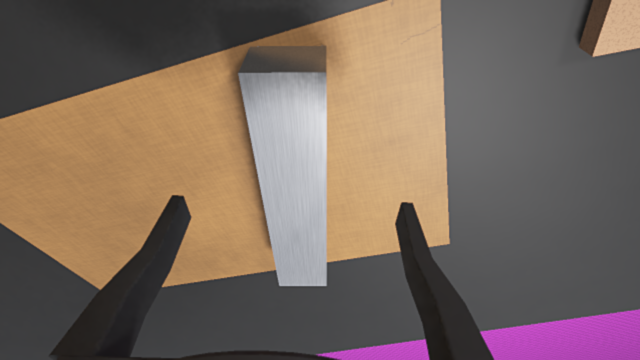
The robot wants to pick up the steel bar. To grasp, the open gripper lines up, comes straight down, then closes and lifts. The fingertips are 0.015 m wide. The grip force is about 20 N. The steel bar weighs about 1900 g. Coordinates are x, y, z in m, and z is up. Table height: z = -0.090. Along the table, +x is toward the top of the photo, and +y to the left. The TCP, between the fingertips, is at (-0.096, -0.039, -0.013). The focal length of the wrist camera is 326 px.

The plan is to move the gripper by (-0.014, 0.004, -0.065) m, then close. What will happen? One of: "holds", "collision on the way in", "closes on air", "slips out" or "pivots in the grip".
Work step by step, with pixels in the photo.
Open fingertips: (220, 144) and (371, 149)
Their height above the table: 0.013 m
Way in: clear.
The fingers overlap it by 0.019 m from their tips.
Width at the pads: 0.040 m
Once gripped, the pads press on it head-on.
Weight: about 1900 g
Center of mass: (297, 194), 0.039 m horizontally from the middle of where it's gripped
That's more twist than the pads can resist.
Answer: pivots in the grip

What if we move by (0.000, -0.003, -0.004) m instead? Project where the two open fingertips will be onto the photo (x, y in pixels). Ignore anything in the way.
(197, 200) and (403, 206)

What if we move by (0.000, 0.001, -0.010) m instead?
(193, 190) and (392, 196)

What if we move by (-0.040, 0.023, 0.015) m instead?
(153, 284) and (342, 289)
